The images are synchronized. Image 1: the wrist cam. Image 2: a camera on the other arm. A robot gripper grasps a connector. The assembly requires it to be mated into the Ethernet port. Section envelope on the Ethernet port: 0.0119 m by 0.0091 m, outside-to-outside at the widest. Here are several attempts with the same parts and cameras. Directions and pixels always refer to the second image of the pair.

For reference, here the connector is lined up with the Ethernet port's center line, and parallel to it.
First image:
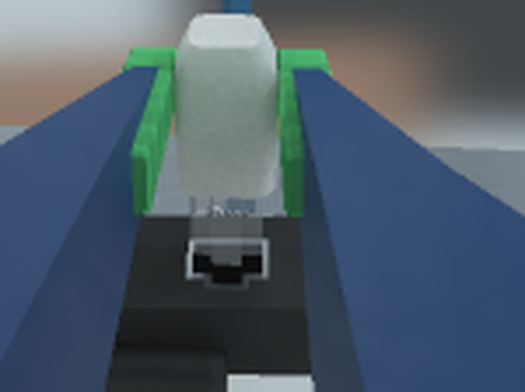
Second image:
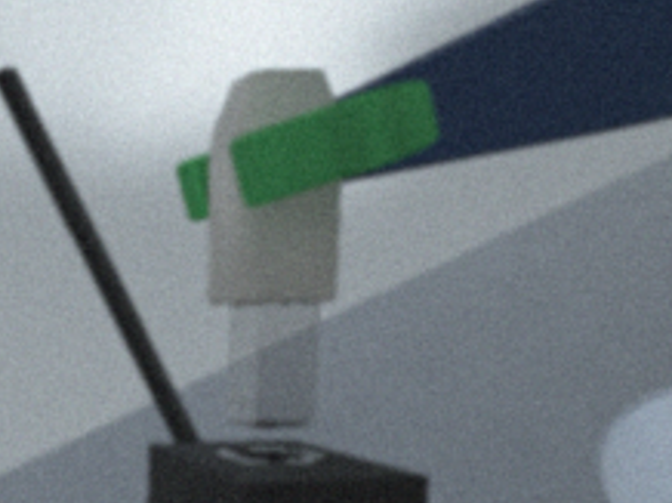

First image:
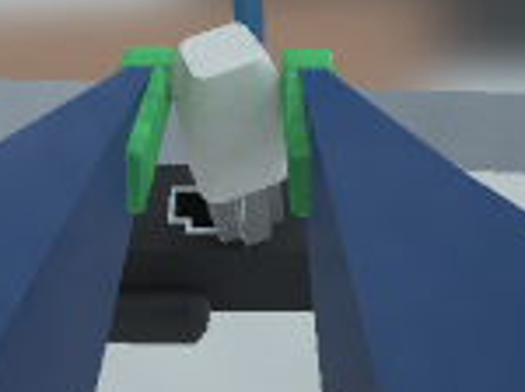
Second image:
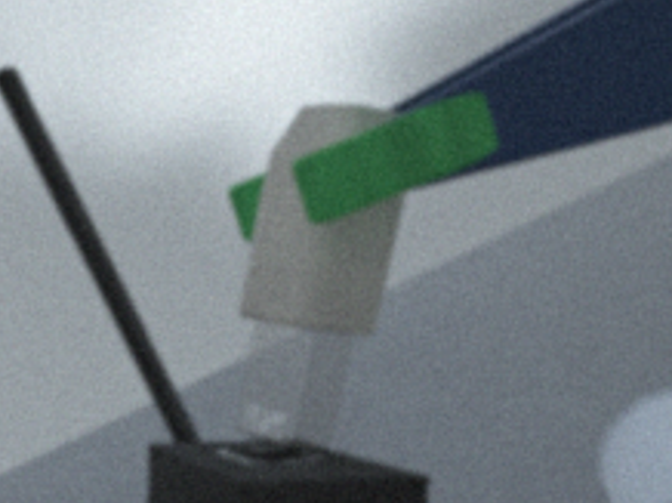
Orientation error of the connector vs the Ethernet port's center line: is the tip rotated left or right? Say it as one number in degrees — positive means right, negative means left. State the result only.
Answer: -10

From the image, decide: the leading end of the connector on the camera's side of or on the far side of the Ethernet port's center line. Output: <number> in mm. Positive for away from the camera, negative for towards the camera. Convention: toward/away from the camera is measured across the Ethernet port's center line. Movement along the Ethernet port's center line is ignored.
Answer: 8.2

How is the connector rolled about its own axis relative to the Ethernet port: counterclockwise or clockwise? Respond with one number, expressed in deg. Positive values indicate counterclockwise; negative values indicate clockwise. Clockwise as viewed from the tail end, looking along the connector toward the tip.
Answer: 21

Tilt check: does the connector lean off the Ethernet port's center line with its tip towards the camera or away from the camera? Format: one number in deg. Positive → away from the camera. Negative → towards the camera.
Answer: 1
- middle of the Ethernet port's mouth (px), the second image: [265, 455]
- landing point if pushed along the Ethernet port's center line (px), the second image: [279, 448]
